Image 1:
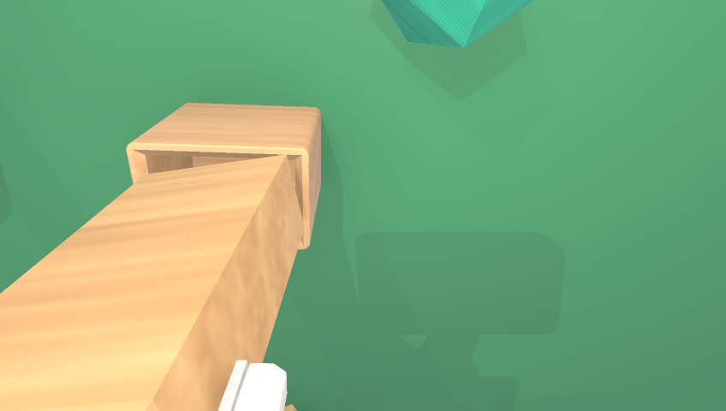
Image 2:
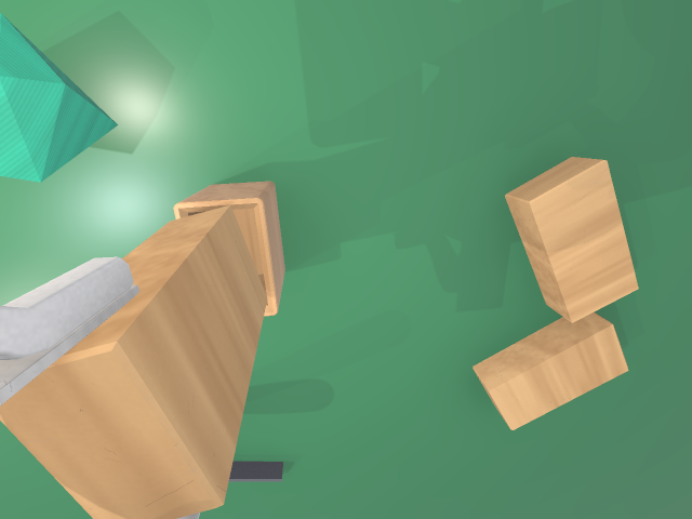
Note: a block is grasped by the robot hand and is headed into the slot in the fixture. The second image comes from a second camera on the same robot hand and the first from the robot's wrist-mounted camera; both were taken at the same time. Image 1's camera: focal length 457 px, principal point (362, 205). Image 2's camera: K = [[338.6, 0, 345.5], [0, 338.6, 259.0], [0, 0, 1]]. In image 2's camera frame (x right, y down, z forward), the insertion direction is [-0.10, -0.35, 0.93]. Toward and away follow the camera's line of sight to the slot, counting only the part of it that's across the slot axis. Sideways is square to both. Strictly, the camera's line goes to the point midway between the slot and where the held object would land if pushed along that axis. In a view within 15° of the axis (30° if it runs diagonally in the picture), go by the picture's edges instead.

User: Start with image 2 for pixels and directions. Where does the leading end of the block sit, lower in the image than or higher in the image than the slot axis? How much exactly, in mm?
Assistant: higher, 2.1 mm
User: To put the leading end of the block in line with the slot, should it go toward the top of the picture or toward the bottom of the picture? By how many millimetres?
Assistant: down, 2.1 mm
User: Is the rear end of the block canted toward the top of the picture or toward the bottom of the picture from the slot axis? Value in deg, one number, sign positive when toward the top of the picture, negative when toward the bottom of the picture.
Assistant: -2.5
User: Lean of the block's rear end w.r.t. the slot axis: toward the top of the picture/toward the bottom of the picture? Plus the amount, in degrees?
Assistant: down, 2.5°
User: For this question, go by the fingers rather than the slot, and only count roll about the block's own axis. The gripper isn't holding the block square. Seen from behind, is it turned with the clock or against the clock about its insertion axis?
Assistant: It's turned against the clock.
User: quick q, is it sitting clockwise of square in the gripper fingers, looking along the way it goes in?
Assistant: no
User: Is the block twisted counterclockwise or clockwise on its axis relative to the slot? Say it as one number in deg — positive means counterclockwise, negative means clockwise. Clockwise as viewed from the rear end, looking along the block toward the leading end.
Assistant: 11.3
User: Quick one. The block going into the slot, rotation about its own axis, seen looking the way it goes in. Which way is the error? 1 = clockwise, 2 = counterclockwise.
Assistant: 2
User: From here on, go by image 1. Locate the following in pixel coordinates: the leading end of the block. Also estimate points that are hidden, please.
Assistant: (227, 200)
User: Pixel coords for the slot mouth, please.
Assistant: (222, 199)
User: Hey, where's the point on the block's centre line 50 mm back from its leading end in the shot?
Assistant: (126, 345)
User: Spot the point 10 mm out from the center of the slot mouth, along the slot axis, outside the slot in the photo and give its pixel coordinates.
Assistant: (210, 218)
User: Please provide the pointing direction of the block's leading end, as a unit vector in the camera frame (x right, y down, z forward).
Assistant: [0.04, -0.44, 0.90]
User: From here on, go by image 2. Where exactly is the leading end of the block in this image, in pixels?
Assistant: (222, 261)
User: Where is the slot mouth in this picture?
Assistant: (229, 263)
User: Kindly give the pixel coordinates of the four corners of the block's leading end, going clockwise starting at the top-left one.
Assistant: (174, 222), (229, 207), (265, 296), (215, 309)
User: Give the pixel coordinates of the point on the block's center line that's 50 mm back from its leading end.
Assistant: (165, 360)
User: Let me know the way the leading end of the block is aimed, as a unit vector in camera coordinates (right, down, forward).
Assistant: [-0.11, -0.39, 0.91]
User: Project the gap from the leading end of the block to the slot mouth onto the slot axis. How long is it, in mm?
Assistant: 2.8 mm
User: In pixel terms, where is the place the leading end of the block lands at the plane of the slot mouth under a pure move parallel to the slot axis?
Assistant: (224, 258)
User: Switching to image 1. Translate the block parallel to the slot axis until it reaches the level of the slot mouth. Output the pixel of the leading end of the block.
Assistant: (230, 195)
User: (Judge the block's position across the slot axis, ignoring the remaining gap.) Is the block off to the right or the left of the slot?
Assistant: It's off to the right.
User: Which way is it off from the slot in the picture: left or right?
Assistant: Right
